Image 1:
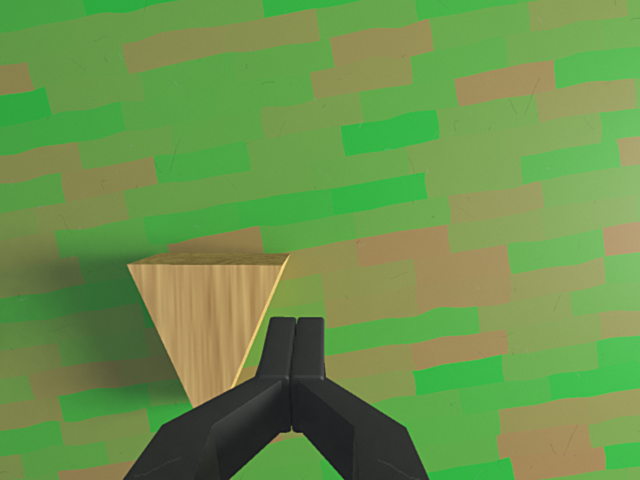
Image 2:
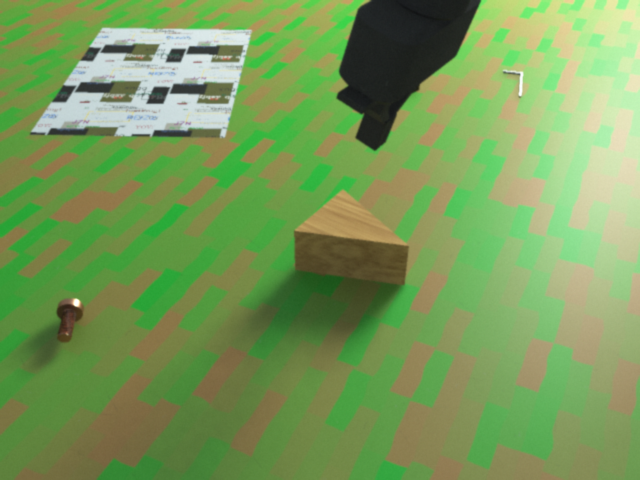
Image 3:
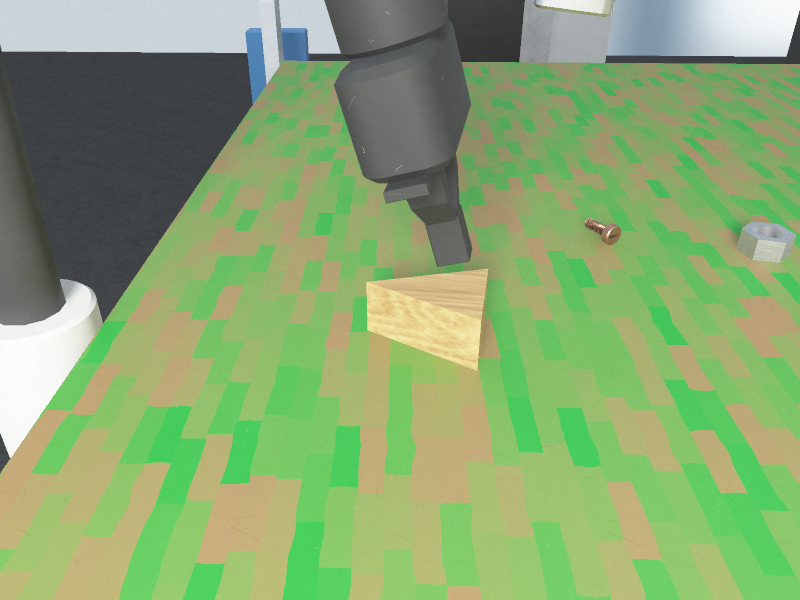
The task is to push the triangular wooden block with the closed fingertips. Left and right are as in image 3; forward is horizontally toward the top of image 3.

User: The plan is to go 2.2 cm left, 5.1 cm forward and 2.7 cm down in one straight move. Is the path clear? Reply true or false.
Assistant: true
